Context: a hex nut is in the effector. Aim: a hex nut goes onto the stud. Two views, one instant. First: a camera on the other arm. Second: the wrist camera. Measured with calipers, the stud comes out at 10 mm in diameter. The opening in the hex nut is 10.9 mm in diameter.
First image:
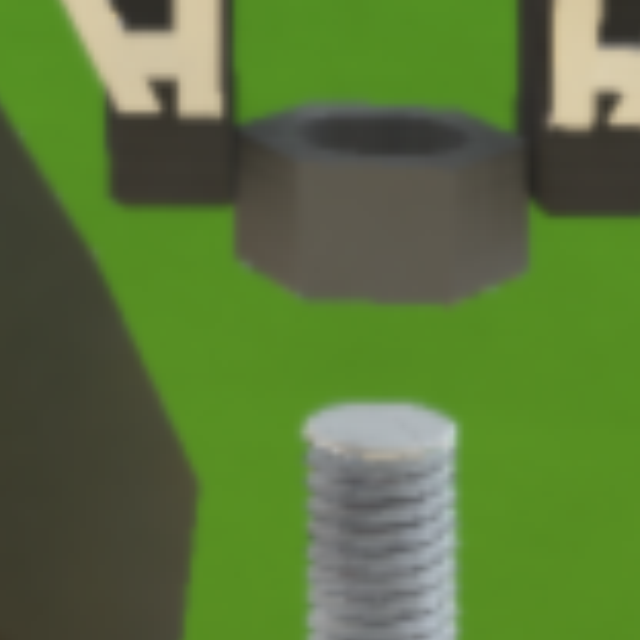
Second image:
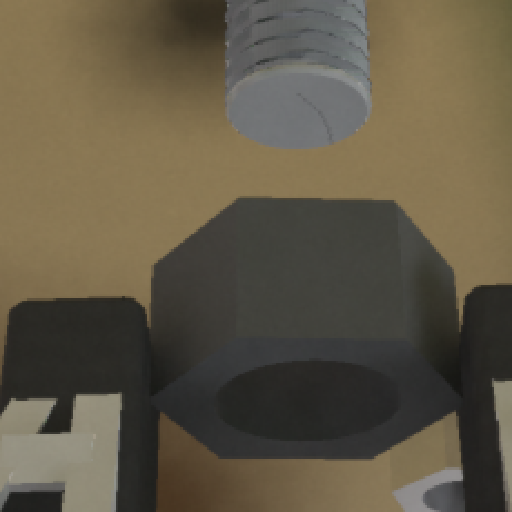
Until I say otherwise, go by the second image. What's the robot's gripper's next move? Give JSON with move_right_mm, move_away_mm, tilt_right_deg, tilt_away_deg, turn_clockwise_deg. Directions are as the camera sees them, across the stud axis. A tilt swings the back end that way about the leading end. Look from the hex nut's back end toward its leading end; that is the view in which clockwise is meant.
{"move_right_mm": -0.2, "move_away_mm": -0.4, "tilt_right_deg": 0, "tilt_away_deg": 0, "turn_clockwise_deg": 0}
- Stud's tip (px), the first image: (380, 424)
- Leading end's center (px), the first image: (382, 268)
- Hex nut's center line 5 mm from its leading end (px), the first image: (382, 190)
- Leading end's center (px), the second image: (304, 263)
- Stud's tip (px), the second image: (298, 112)
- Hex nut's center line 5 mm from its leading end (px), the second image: (306, 342)
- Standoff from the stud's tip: 10.4 mm
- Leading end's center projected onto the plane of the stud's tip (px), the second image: (301, 115)
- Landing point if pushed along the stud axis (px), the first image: (383, 426)

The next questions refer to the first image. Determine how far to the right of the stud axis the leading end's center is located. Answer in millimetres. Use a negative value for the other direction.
0.2

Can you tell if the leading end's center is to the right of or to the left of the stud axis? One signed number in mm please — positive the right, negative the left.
0.2
